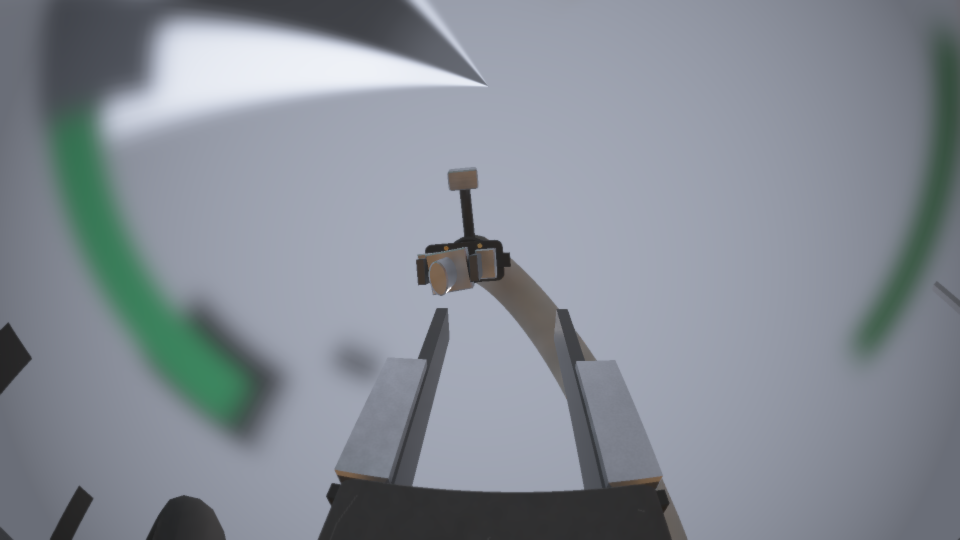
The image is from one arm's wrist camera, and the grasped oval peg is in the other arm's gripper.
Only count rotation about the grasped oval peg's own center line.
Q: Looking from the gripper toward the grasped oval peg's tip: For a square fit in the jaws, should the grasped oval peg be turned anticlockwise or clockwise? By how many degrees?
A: Anticlockwise, 6°

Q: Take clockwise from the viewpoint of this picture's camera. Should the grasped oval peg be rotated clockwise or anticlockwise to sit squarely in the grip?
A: Clockwise

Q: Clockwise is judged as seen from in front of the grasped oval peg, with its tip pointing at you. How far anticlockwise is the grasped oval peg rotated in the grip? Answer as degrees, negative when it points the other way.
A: 6

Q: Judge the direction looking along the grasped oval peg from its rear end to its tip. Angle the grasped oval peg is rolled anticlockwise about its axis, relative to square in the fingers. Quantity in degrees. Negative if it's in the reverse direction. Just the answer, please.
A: -6
